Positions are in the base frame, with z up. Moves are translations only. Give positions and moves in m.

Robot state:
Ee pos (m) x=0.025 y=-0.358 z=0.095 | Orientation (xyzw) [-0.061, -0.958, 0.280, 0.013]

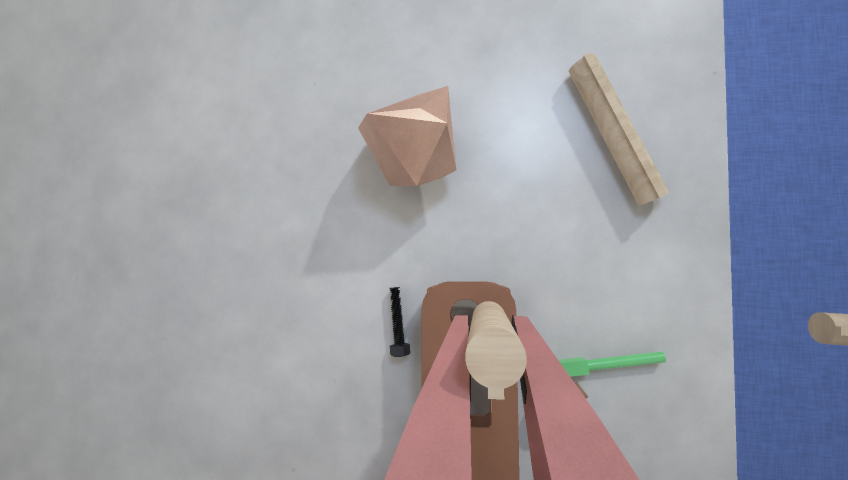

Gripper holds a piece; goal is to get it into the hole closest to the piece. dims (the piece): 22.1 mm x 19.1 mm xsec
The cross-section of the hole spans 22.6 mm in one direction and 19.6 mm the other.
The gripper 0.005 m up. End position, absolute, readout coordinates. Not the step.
x=0.025 y=-0.358 z=0.100
